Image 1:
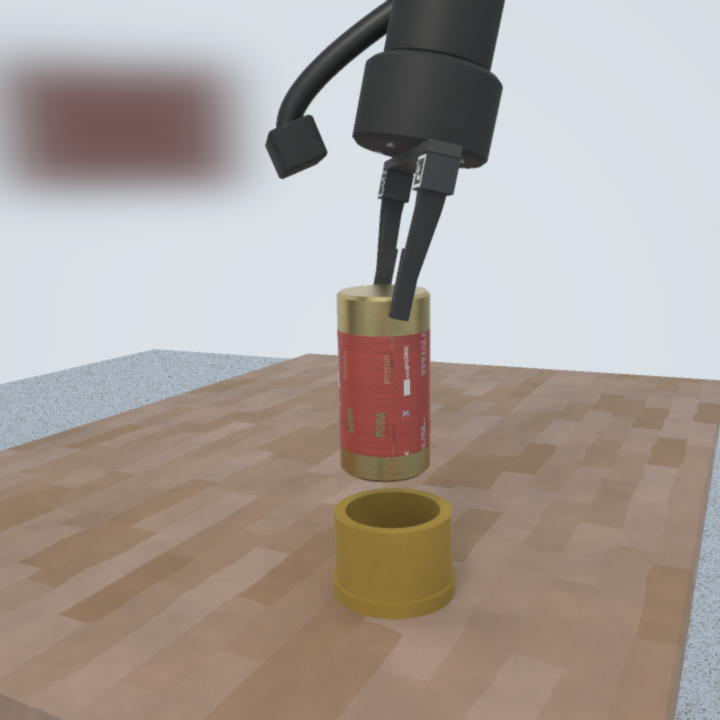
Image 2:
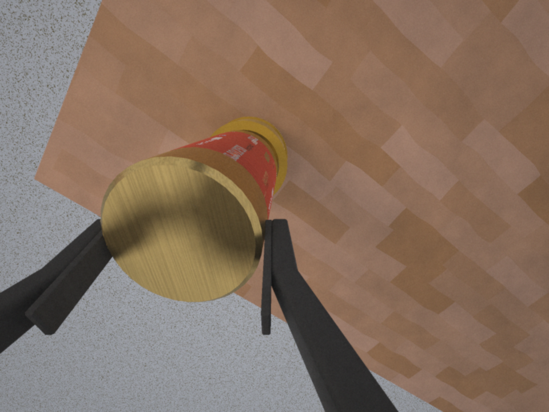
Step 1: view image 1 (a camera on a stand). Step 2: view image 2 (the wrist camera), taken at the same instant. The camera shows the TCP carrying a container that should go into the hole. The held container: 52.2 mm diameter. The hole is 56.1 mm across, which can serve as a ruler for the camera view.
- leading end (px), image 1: [385, 466]
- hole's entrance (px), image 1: [392, 508]
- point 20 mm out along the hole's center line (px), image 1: [392, 476]
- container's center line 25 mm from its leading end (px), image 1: [384, 425]
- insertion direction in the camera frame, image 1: [0.03, 0.98, 0.18]
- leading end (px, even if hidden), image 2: [240, 168]
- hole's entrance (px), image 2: [244, 165]
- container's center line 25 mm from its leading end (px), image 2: [233, 177]
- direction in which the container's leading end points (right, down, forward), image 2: [0.06, -0.37, 0.93]
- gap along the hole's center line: 0.027 m
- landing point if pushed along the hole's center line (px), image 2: [245, 160]
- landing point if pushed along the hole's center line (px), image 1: [386, 509]

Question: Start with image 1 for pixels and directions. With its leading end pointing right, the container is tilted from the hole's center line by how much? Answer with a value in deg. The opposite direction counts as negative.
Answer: -0.7

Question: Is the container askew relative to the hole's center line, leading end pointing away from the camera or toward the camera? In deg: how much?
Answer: 3.0° away

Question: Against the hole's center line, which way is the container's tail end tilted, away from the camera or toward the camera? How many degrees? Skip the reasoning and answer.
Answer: 3.0° toward

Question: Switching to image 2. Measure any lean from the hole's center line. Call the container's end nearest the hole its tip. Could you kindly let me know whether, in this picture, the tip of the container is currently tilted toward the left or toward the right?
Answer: The tip is tilted toward the right.

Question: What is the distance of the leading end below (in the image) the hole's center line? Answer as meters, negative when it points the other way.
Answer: -0.004

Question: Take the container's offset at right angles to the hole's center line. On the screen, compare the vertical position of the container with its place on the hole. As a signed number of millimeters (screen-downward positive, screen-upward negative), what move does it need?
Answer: +4 mm
